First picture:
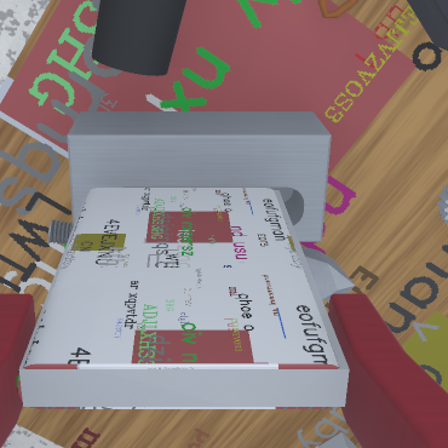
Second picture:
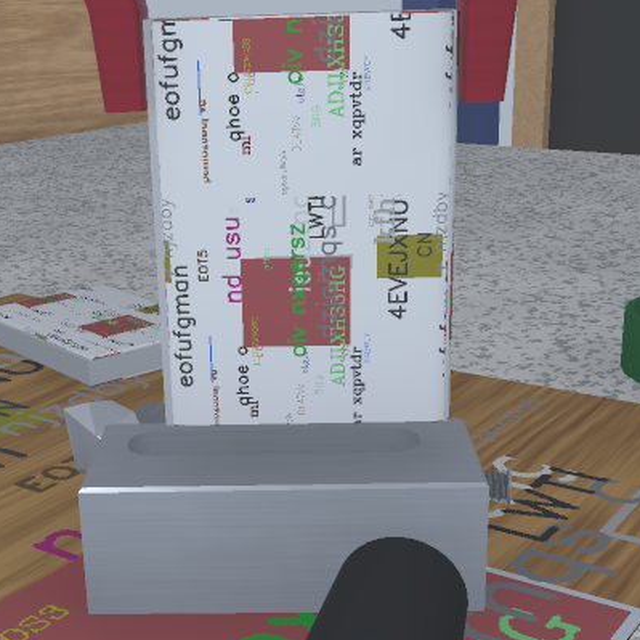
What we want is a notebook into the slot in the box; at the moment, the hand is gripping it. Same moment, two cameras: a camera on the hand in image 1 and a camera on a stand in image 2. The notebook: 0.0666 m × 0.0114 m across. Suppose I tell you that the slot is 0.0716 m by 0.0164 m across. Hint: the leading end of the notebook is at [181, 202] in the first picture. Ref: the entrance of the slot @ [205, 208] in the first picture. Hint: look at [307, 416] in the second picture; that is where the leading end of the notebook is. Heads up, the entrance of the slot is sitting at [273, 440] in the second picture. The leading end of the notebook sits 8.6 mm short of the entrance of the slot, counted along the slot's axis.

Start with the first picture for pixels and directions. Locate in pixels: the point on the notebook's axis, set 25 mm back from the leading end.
[181, 236]

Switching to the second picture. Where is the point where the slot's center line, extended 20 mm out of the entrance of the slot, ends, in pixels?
[271, 363]

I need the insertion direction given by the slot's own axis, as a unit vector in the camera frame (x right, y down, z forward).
[0.03, 0.94, 0.33]

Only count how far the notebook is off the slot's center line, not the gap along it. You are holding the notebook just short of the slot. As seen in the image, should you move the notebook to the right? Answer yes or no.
No

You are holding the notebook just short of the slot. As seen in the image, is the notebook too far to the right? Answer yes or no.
Yes

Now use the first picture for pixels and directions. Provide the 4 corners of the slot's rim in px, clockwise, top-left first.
[105, 187], [305, 187], [302, 228], [107, 228]

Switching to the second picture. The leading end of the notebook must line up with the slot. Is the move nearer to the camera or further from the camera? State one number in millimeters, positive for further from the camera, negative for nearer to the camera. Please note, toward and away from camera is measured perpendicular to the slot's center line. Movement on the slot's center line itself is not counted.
6.1

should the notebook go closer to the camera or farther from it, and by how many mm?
farther from the camera, 6.1 mm

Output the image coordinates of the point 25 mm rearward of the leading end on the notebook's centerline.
[306, 314]

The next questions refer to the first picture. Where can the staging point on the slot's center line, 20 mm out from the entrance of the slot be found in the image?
[207, 233]

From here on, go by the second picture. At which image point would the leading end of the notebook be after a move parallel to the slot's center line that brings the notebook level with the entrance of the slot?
[308, 449]

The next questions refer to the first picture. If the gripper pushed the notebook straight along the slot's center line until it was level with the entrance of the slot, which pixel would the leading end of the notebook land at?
[181, 192]
